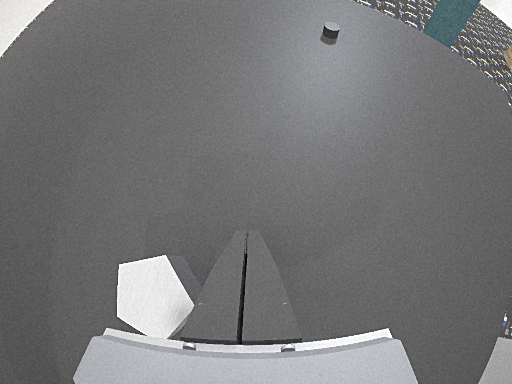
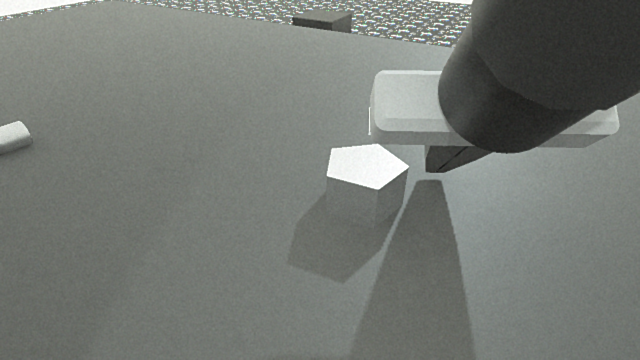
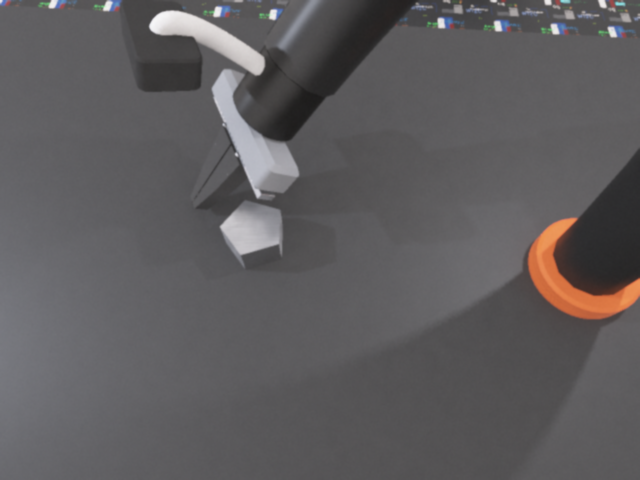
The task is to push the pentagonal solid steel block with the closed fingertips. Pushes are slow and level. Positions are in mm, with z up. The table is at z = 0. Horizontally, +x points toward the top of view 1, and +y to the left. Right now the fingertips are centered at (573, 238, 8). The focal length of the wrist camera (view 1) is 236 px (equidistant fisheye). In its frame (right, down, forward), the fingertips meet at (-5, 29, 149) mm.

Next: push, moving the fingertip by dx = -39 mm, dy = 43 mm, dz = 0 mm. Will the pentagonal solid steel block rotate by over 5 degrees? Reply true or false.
true

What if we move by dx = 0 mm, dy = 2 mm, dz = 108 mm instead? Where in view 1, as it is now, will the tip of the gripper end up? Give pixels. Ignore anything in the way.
(202, 187)
